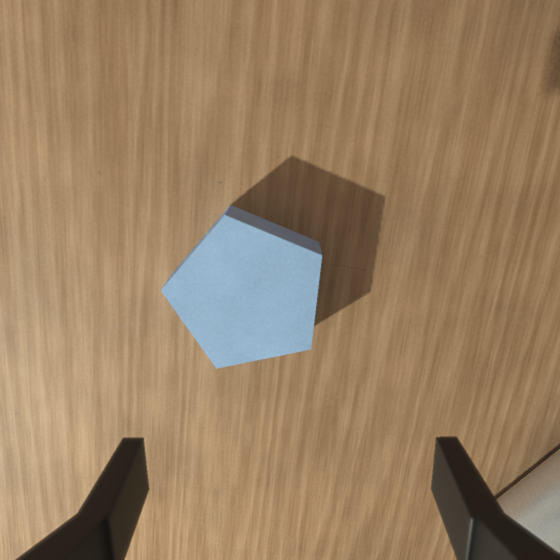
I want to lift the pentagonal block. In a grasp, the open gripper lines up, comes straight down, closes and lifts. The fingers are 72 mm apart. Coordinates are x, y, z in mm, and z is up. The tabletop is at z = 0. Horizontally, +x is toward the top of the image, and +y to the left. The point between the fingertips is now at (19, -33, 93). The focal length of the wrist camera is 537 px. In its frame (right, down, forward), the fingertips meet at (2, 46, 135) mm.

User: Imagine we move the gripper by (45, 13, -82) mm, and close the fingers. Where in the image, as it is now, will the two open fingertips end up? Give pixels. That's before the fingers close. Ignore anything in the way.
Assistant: (155, 217) and (350, 215)

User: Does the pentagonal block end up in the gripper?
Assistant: No.

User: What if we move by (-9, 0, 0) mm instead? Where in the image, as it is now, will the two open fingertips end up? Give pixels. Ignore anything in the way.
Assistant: (149, 494) and (429, 493)

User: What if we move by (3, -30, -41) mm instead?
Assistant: (269, 375) and (494, 374)

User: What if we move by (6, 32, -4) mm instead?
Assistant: (24, 433) and (304, 432)

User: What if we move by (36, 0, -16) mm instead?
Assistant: (150, 308) and (430, 306)

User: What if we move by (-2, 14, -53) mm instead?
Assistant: (143, 370) and (351, 369)

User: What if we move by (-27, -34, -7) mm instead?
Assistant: (281, 528) and (540, 528)
